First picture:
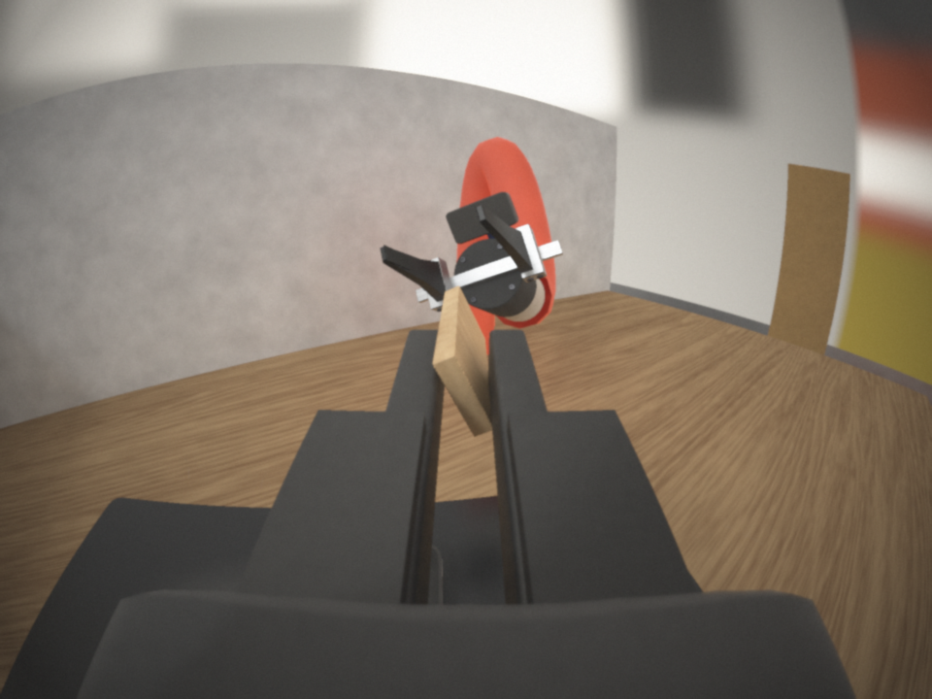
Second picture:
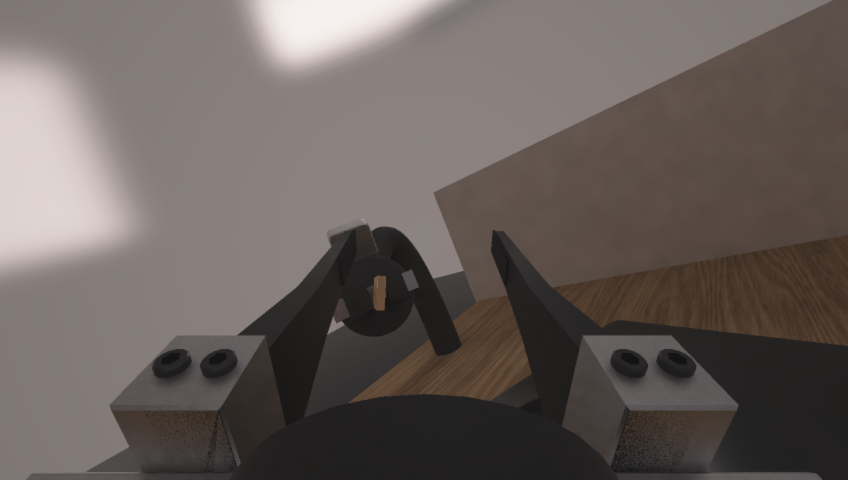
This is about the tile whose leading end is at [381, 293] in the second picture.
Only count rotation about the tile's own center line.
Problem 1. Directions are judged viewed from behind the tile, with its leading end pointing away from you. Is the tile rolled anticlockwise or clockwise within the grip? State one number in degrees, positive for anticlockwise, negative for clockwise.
+25
